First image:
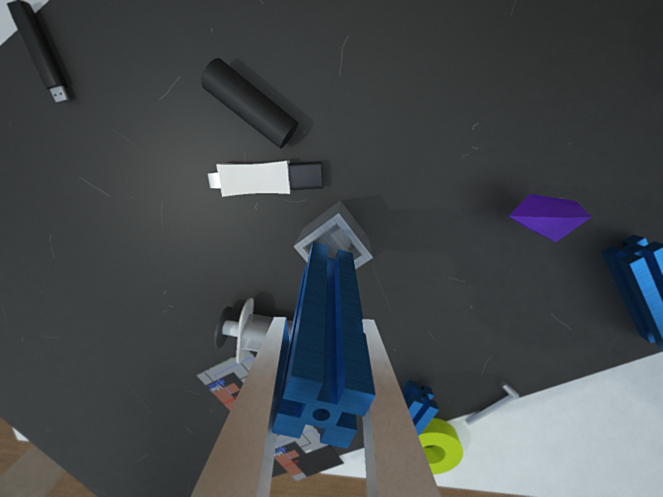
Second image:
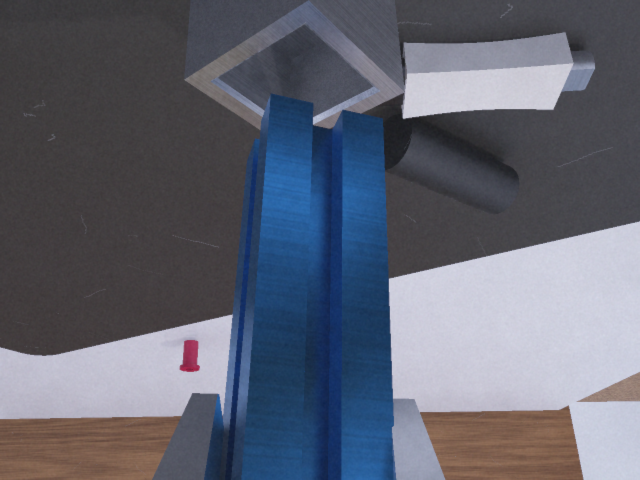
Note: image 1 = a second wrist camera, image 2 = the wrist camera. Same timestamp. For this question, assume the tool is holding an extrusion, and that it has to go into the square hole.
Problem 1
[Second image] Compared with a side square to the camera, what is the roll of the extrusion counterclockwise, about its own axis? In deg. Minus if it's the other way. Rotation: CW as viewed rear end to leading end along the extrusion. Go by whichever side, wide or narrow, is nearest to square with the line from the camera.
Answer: -15.3

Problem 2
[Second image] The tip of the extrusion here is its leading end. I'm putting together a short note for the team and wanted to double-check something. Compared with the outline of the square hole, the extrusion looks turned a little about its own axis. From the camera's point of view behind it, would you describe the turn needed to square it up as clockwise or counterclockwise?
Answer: Clockwise

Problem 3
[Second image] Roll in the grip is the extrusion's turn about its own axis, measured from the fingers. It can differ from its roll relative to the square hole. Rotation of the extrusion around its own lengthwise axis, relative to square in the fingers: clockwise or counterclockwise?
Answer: Clockwise

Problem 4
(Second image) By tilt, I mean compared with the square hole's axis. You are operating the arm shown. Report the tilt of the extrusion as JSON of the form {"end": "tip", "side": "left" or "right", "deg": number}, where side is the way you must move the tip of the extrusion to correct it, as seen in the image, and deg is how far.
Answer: {"end": "tip", "side": "left", "deg": 2.9}

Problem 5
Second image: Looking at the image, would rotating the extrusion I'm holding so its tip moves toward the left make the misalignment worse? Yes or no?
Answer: No

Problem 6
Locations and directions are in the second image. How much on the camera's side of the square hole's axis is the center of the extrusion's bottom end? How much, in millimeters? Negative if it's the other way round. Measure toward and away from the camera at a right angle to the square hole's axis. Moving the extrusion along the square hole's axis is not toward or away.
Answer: 1.6

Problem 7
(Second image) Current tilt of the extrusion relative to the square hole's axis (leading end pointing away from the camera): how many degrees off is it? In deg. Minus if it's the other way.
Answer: 3.1
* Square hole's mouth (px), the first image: [333, 252]
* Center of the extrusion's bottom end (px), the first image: [326, 265]
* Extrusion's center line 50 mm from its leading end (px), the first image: [324, 333]
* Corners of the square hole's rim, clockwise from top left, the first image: [305, 248], [337, 224], [361, 256], [329, 277]
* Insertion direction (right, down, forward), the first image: [0.05, -0.35, 0.94]
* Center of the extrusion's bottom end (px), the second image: [311, 140]
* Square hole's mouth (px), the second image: [296, 86]
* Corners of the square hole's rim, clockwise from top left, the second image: [217, 81], [304, 28], [374, 90], [290, 132]
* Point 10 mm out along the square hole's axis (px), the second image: [297, 128]
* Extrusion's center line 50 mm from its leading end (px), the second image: [302, 416]
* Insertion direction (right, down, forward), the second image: [-0.03, -0.90, 0.44]
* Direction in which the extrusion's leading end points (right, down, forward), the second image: [0.02, -0.87, 0.49]
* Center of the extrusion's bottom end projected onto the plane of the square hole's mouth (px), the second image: [309, 80]
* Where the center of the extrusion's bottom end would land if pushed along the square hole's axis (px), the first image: [328, 254]

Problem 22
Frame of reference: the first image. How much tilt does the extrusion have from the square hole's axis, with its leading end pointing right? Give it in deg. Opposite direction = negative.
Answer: -3.2

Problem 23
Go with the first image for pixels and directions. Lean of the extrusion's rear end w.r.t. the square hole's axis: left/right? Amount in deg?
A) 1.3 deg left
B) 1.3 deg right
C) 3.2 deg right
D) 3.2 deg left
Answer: C
